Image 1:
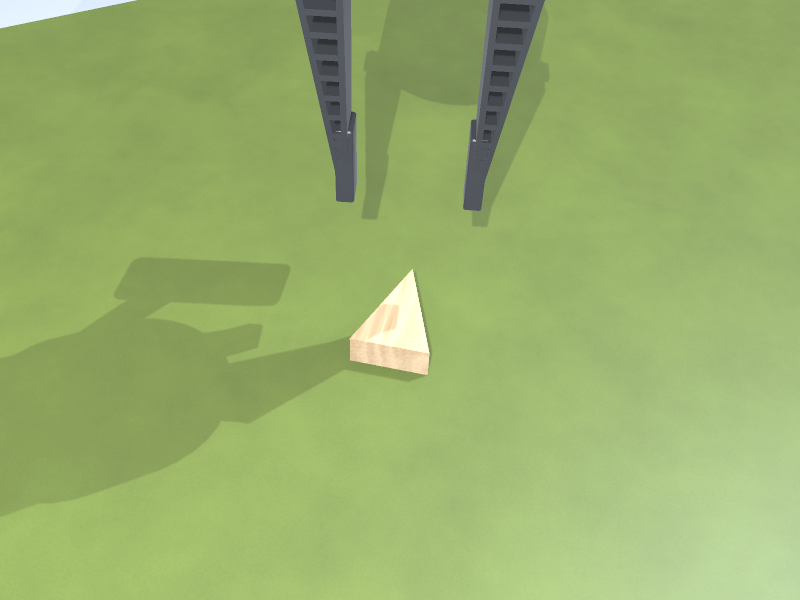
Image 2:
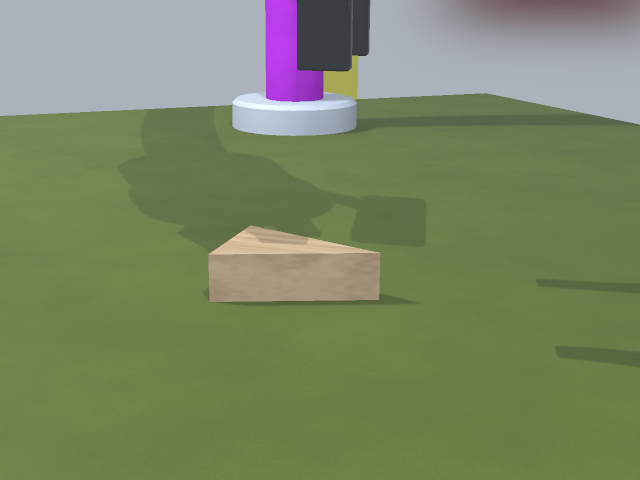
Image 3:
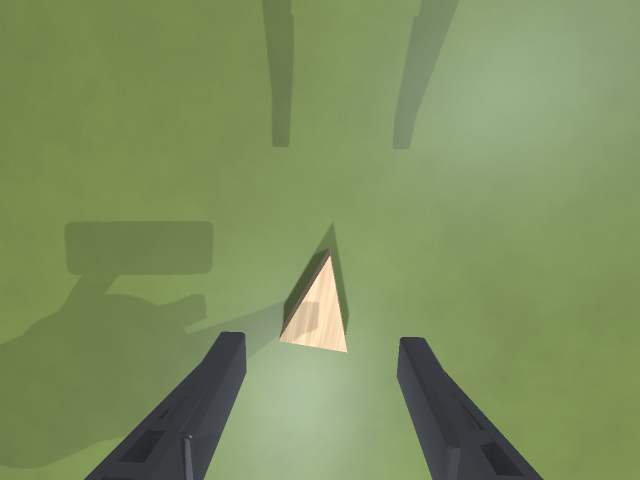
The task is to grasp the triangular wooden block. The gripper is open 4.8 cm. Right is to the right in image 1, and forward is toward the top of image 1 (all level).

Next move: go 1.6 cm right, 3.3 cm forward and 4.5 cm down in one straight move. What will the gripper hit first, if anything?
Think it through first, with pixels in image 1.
Path of the gripper's tip: (409, 195) to (436, 221)
Height above the table: 7.7 cm to 3.3 cm
Nothing is in the way.
Answer: Nothing
